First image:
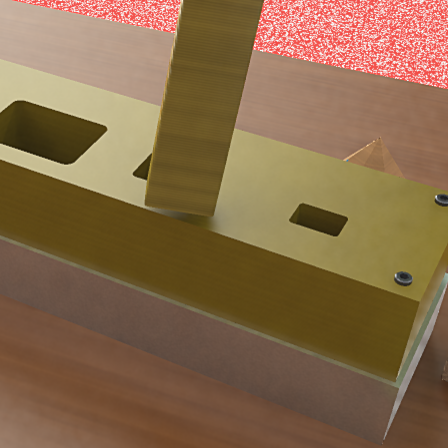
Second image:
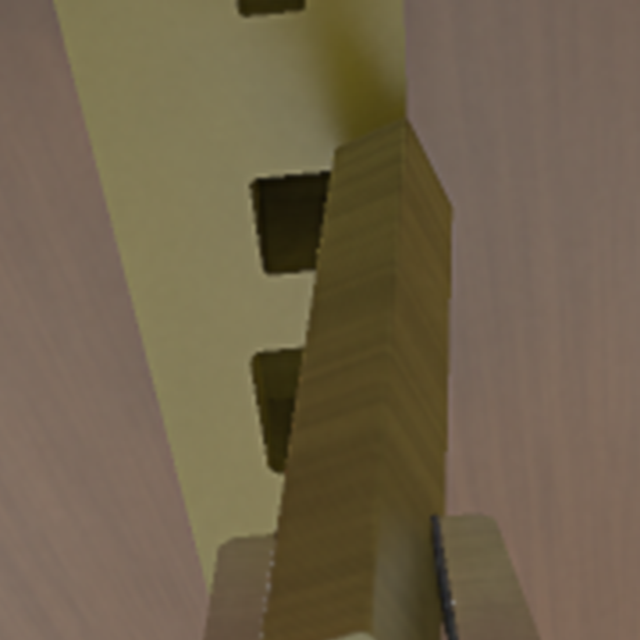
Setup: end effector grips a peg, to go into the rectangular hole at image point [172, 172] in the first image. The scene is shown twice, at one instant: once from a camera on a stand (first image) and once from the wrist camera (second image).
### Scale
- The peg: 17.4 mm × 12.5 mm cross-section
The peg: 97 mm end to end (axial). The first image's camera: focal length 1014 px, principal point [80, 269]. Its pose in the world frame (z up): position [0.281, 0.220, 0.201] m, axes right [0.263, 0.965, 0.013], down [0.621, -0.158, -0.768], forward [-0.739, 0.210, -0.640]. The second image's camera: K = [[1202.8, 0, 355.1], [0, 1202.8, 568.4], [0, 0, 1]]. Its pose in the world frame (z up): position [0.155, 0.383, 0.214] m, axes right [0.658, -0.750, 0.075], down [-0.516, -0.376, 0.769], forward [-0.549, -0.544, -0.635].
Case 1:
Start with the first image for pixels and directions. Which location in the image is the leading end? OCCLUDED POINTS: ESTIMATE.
[179, 199]
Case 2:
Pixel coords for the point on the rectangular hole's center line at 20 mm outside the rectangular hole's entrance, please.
[178, 107]
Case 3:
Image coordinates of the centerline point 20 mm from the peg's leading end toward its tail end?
[194, 127]
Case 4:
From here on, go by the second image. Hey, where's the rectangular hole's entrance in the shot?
[298, 225]
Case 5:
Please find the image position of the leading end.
[394, 181]
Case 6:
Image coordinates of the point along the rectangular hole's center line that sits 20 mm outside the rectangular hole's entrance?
[304, 303]
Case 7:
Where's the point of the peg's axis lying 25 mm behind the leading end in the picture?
[386, 276]
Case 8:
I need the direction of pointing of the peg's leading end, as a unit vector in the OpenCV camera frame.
[0.07, -0.74, 0.67]
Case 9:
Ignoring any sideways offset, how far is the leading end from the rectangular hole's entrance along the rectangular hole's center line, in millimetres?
4.2 mm
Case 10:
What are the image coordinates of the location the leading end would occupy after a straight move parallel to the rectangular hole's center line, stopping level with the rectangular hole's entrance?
[391, 165]
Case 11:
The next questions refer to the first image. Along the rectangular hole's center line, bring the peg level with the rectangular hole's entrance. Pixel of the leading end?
[178, 212]
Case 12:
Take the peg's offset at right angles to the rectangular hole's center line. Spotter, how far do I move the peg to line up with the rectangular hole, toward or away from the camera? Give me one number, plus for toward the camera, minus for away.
-17.8 mm
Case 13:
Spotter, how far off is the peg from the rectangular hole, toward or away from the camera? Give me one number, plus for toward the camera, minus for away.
+17.8 mm
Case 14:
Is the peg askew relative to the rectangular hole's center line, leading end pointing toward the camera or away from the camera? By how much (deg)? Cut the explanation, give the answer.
6 degrees toward
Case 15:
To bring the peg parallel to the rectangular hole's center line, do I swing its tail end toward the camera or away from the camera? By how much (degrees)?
6 degrees toward
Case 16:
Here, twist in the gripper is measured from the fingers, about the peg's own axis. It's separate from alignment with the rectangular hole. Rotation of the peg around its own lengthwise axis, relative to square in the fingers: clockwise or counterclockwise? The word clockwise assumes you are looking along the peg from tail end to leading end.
Counterclockwise
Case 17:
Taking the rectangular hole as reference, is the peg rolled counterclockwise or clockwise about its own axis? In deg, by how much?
23 degrees counterclockwise
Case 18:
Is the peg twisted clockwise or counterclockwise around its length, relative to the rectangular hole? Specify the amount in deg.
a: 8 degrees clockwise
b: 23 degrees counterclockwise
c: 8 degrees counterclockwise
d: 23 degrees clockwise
b
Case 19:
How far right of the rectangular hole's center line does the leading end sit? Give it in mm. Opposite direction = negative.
2.3
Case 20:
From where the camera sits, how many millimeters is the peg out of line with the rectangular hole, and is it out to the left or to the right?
2.3 mm, to the right
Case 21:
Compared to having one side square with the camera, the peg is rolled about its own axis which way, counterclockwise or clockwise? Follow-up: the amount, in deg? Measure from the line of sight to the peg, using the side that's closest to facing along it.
4 degrees counterclockwise
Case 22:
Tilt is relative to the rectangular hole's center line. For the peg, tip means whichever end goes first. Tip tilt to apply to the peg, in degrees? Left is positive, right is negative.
-6°
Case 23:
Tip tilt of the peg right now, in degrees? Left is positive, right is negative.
+6°
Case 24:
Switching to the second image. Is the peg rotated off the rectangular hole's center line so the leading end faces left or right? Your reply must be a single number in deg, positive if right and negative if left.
8
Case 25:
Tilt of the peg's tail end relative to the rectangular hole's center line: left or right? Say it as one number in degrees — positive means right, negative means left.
-8
